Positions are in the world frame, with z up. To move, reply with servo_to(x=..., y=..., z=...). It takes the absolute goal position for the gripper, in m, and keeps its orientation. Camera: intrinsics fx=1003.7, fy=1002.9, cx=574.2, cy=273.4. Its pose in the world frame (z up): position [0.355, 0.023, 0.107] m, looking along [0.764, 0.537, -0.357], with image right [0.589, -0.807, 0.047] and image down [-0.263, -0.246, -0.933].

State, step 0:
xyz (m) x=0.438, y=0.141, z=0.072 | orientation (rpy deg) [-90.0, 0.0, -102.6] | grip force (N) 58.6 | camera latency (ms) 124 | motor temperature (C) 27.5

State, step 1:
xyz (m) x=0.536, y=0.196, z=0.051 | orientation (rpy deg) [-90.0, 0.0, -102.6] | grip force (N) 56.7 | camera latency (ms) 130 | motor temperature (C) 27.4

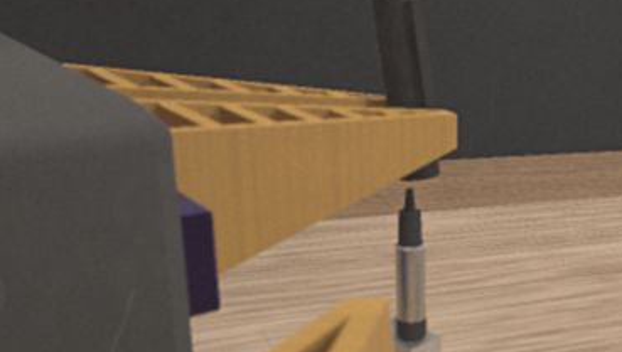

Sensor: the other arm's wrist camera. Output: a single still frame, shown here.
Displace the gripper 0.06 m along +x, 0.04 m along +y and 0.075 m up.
servo_to(x=0.596, y=0.236, z=0.126)
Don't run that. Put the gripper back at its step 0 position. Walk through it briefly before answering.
Now at x=0.536, y=0.196, z=0.051
Move by x=-0.098, y=-0.055, z=0.021
x: 0.536 - 0.098 = 0.438
y: 0.196 - 0.055 = 0.141
z: 0.051 + 0.021 = 0.072
Answer: servo_to(x=0.438, y=0.141, z=0.072)
